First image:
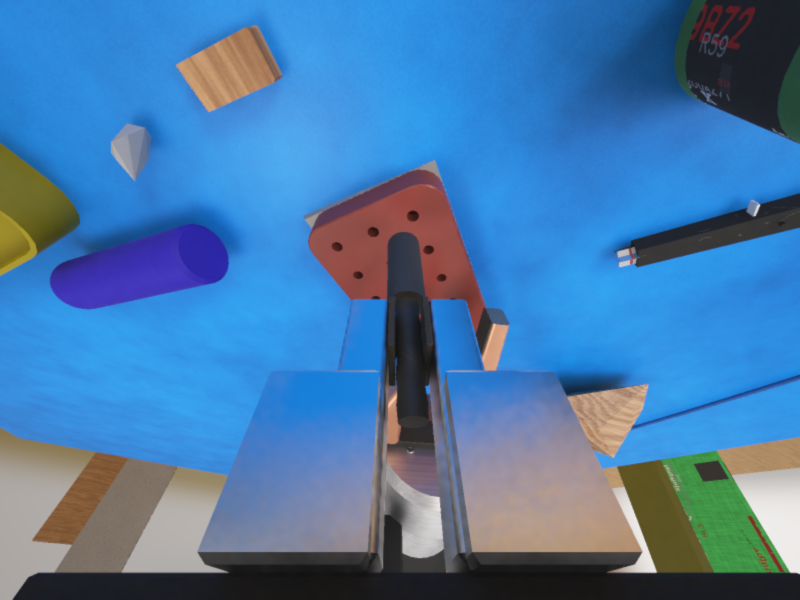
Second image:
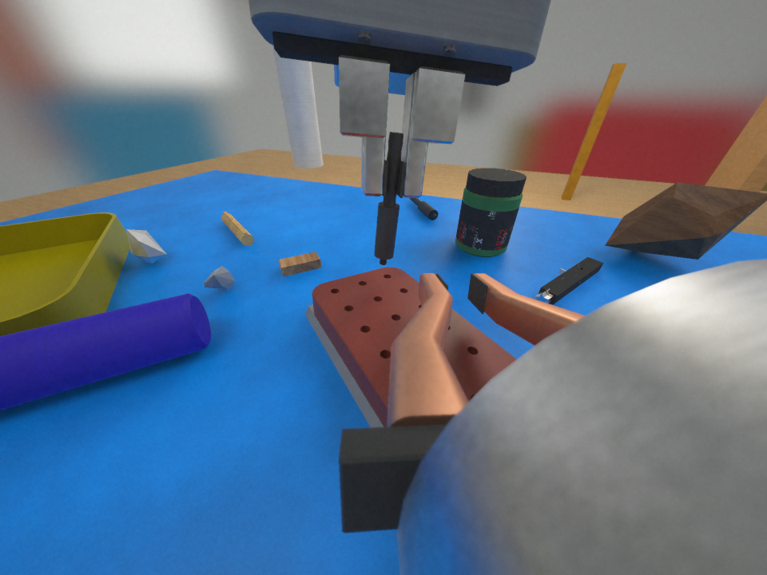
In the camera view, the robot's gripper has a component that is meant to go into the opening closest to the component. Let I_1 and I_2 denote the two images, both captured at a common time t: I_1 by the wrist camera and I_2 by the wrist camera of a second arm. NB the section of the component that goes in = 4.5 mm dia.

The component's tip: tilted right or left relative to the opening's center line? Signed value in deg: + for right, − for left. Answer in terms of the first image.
-2

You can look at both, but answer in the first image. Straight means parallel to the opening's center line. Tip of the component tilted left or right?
Left

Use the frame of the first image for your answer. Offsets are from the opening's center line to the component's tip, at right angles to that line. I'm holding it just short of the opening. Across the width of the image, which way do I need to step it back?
To the right.

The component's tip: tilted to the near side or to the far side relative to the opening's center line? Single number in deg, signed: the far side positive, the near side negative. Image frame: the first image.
0

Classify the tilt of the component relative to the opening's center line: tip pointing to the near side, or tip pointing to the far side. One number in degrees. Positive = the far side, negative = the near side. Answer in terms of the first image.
0

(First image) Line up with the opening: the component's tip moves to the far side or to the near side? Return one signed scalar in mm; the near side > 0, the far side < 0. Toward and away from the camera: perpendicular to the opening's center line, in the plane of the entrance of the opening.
2.5
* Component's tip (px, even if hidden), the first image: (402, 236)
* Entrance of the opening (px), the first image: (412, 216)
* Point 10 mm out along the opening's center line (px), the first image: (413, 229)
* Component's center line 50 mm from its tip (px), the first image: (408, 338)
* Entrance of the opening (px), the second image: (387, 276)
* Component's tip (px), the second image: (382, 263)
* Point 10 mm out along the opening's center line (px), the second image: (388, 263)
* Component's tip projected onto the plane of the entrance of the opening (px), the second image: (381, 278)
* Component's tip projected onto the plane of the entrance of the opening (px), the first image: (402, 221)

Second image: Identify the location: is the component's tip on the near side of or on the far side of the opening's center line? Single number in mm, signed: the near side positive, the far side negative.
3.4

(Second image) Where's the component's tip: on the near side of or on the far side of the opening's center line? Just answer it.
Near side
